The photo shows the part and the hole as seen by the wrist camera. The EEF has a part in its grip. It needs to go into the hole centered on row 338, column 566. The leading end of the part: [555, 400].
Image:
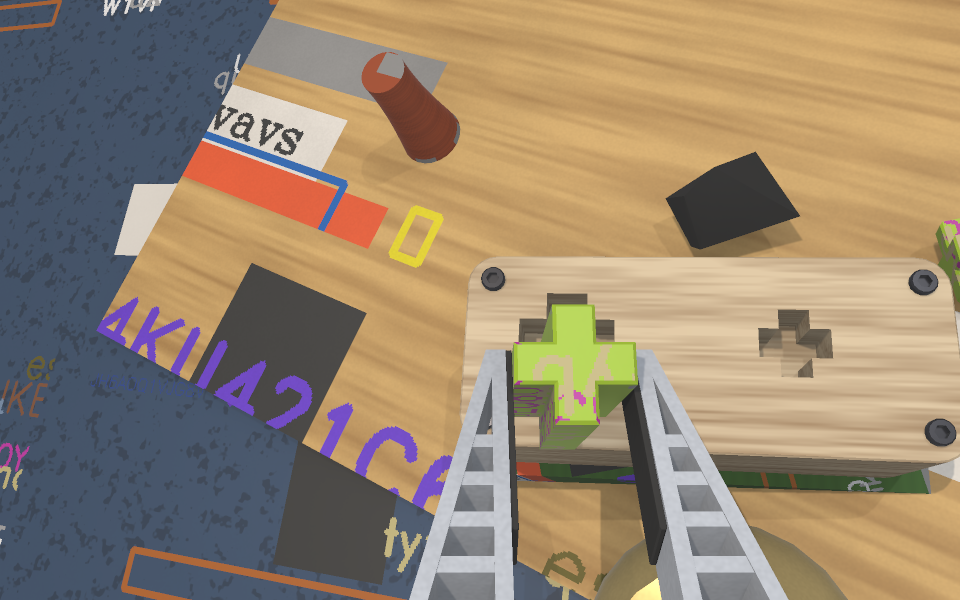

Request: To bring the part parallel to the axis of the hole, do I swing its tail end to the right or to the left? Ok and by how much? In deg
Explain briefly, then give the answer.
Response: Tip at [555, 400]
30 mm back along its center line: [575, 363]
If it were straight, that would be at [543, 361]
The difference has a component of 31.1 px to the right
At about 7.11 px/mm, that's 31.1 / 7.11 = 4.4 mm
Its tail end leans asin(4.4 / 30) = 8° that way, so its tip points to the left
=> 8 degrees left
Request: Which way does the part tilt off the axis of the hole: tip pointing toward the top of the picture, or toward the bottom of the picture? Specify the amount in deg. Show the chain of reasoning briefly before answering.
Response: Tip at [555, 400]
30 mm back along its center line: [575, 363]
If it were straight, that would be at [543, 361]
The difference has a component of 3.0 px toward the bottom of the picture
At about 6.92 px/mm, that's 3.0 / 6.92 = 0.4 mm
Its tail end leans asin(0.4 / 30) = 1° that way, so its tip points toward the top of the picture
=> 1 degree up
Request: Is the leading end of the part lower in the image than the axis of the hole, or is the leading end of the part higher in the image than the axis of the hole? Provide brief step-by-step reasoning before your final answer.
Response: Tip at [555, 400], hole at [566, 338]
Gap along the axis ≈ 18.1 mm
Pushed straight in, it lands at [560, 417]
Its miss has a component of 78.1 px toward the bottom of the picture
Scale that way ≈ 4.88 px/mm
Offset = 78.1 / 4.88 = 16.0 mm
=> Lower
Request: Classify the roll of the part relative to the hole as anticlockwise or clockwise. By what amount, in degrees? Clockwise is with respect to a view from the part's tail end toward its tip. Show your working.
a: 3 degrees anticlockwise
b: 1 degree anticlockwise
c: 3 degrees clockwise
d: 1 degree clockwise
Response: Across its tip, its midline runs from [509, 400] to [601, 400]
Matched to the hole, that would run from [509, 397] to [601, 403]
So it's rolled about 3° anticlockwise
=> a
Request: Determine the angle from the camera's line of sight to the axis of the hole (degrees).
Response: 15
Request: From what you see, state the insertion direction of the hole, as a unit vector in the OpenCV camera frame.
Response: [0.15, 0.30, 0.94]
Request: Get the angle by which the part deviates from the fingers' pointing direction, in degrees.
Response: 59
